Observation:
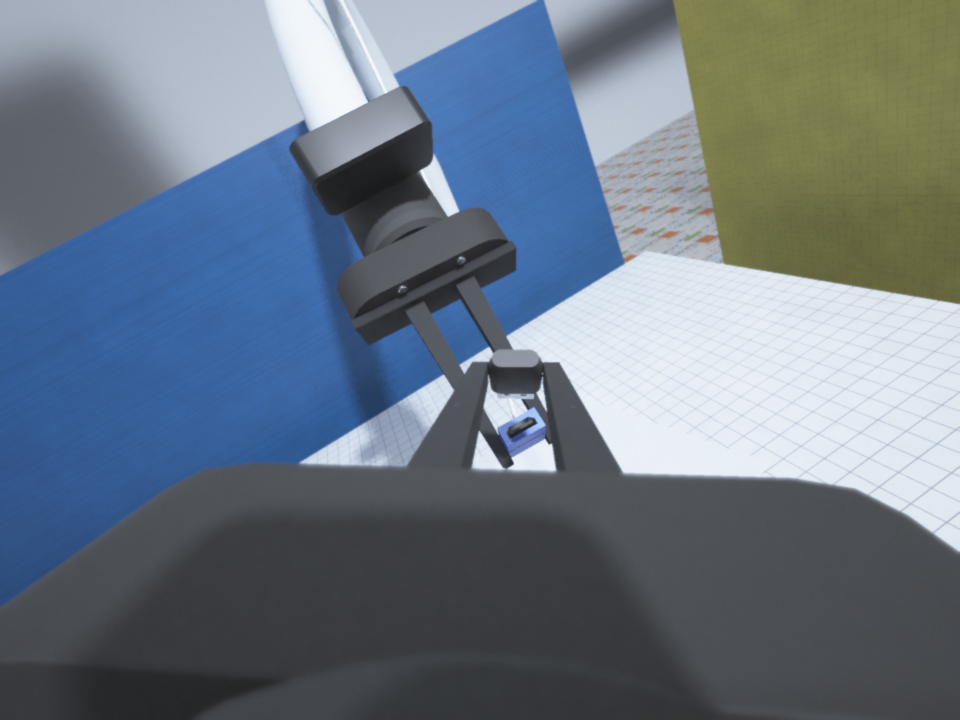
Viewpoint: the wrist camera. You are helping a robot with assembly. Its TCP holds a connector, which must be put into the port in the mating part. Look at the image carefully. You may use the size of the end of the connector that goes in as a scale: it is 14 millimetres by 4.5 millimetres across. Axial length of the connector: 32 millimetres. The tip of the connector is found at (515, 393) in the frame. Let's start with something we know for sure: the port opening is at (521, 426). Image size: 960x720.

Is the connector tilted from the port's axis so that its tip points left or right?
Left
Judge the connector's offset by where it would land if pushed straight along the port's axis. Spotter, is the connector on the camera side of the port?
No
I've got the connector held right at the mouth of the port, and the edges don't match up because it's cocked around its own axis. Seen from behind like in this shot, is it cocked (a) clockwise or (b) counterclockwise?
a
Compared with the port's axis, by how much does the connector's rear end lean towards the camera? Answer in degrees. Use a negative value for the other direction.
0
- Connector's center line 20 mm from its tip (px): (515, 372)
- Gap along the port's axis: 28 mm
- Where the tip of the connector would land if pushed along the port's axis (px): (518, 416)
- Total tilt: 2 deg
